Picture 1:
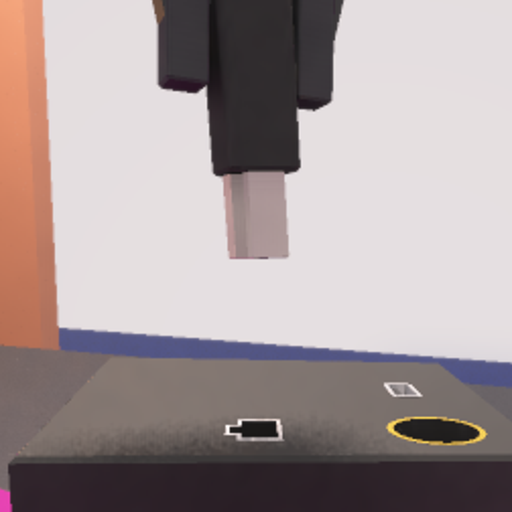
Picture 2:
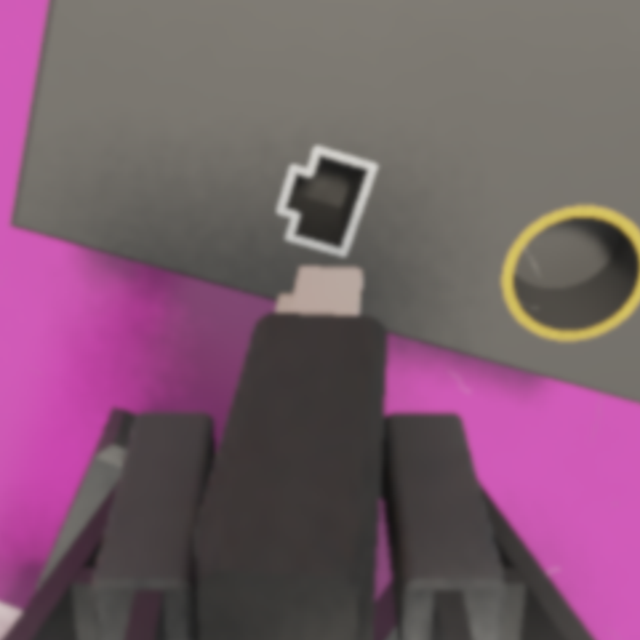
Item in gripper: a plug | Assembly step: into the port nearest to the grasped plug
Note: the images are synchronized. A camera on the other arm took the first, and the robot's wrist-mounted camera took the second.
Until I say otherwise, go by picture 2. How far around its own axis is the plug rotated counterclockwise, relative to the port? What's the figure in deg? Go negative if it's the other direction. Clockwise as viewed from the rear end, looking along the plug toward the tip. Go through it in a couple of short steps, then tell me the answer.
Across its tip, its midline runs from (290, 314) to (370, 318)
Matched to the port, that would run from (292, 304) to (367, 328)
So it's rolled about 17° counterclockwise
So: +17
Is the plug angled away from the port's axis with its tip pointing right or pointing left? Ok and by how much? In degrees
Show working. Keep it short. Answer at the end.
Tip at (330, 316)
50 mm back along its center line: (285, 590)
If it were straight, that would be at (328, 622)
The difference has a component of 43.0 px left
At about 13.38 px/mm, that's 43.0 / 13.38 = 3.2 mm
Its rear end leans asin(3.2 / 50) = 4° that way, so its tip points right
So: 4° right
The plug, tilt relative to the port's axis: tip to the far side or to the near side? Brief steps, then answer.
If it were straight, the plug would be seen about 27° from end-on
It's seen about 24° from end-on
Its rear end leans 27 - 24 = 3° to the near side, so its tip points to the far side
So: far side
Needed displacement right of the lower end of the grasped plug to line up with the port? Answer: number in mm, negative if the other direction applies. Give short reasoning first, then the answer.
Tip at (330, 316), port at (330, 202)
Gap along the axis ≈ 33.0 mm
Pushed straight in, it lands at (330, 202)
Its miss has a component of 0.1 px left
Scale that way ≈ 7.51 px/mm
Offset = 0.1 / 7.51 = 0.0 mm
So: 0.0
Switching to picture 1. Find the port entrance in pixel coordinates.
(259, 429)
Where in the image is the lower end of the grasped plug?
(261, 258)
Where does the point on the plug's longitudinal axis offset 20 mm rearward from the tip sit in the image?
(254, 144)
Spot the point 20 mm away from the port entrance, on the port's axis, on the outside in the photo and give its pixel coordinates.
(260, 328)
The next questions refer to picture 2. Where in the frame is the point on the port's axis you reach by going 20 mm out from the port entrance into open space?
(330, 266)
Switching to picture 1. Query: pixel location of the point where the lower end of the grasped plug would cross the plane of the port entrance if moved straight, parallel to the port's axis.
(259, 429)
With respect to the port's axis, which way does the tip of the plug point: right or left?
right
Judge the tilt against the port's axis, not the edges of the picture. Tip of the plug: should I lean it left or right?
Left.
